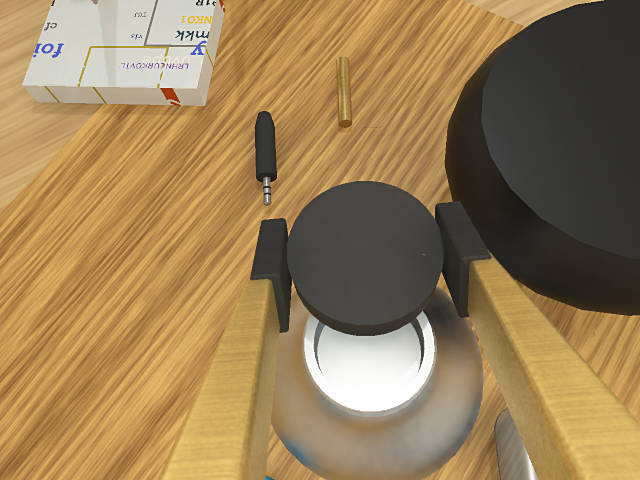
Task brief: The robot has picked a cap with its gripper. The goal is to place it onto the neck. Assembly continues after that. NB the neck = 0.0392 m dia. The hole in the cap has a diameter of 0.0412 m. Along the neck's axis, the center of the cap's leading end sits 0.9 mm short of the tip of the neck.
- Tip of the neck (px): (368, 343)
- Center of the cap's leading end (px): (364, 264)
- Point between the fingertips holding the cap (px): (361, 237)
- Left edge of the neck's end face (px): (304, 344)
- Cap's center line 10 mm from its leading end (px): (364, 252)
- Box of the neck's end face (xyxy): [304, 282, 434, 410]
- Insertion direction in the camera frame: [0.10, 0.37, 0.92]
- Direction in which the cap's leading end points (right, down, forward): [0.09, 0.40, 0.91]
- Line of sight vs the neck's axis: 11°
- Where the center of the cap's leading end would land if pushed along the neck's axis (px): (364, 266)

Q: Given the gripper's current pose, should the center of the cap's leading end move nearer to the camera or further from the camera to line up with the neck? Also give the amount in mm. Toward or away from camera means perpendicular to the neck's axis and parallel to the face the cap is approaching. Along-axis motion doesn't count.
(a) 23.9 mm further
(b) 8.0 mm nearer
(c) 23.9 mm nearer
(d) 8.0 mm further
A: c

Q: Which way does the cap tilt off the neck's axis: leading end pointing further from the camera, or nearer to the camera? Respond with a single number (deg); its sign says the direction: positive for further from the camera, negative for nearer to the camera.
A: -2
